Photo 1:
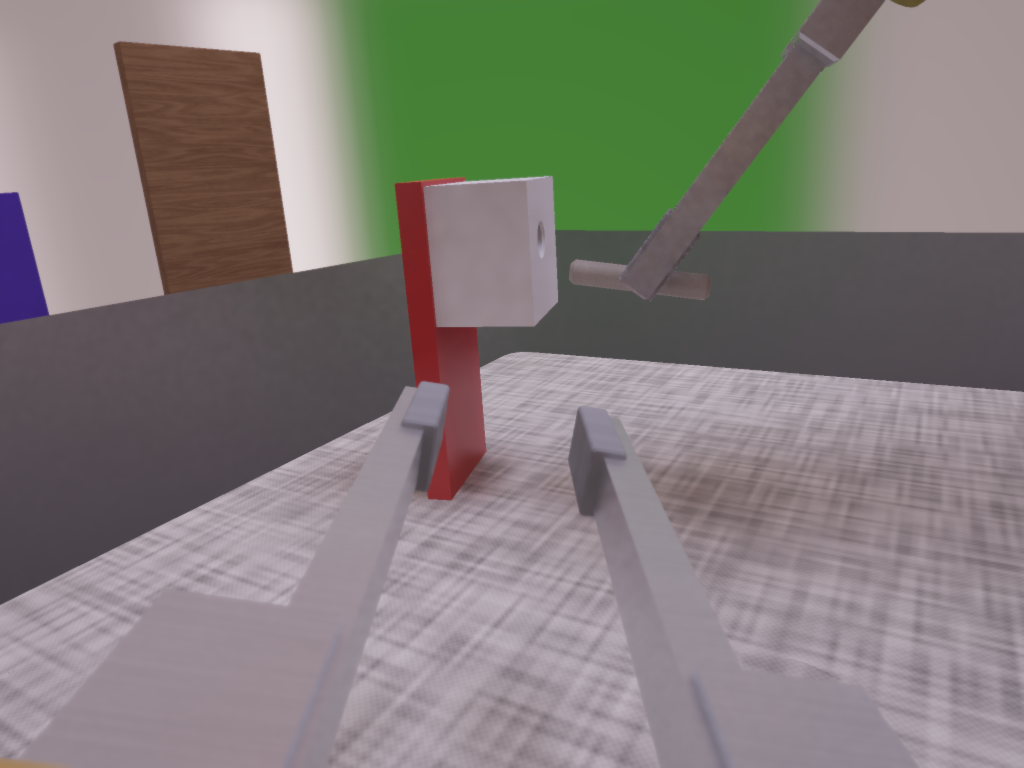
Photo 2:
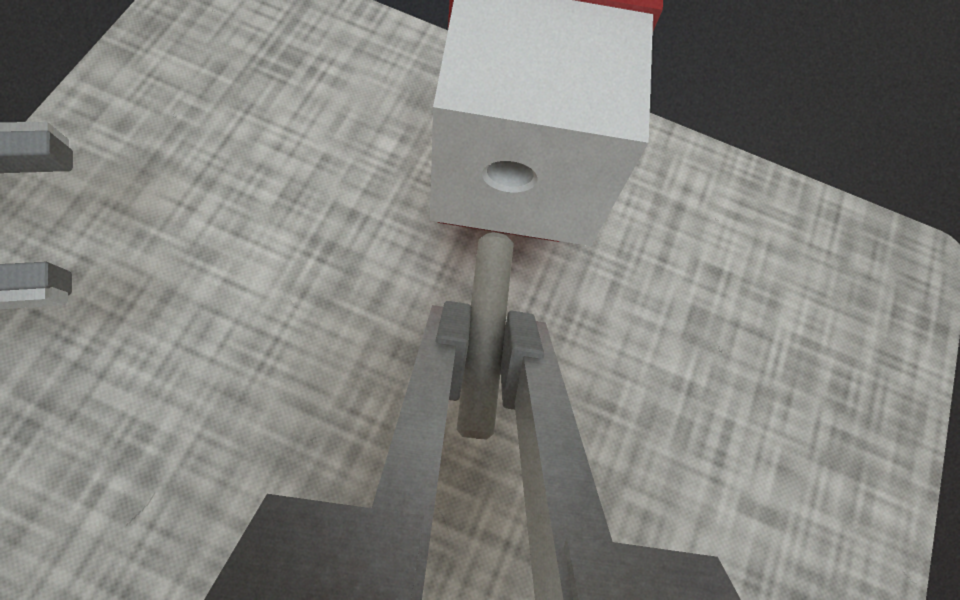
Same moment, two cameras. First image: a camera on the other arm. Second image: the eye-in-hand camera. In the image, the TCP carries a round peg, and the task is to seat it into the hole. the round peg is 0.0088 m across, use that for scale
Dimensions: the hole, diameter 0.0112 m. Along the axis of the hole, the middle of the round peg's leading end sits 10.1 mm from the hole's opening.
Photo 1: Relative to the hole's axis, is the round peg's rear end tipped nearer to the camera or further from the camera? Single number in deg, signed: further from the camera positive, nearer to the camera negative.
3
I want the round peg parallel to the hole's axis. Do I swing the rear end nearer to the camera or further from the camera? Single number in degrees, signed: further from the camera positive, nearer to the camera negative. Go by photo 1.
-3
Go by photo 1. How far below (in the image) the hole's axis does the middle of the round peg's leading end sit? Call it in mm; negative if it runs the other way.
12
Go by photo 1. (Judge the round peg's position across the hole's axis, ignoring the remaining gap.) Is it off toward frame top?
No
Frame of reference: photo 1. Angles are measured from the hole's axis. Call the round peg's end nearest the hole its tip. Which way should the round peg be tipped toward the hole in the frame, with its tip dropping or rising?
dropping
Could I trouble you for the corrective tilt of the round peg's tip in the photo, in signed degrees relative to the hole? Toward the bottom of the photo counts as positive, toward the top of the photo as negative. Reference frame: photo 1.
+8°
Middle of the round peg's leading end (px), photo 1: [570, 271]
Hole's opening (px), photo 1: [541, 239]
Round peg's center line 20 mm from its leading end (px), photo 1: [626, 278]
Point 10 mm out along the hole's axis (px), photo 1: [568, 238]
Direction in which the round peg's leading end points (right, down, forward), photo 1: [-0.97, -0.15, 0.18]
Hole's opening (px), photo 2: [509, 177]
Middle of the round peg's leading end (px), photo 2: [496, 236]
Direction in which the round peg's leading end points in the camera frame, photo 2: [0.11, -0.97, 0.24]
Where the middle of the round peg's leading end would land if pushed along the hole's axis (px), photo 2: [501, 201]
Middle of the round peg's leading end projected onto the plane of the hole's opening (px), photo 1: [542, 272]
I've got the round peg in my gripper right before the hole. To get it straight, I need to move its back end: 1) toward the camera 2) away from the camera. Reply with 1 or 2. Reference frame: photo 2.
1
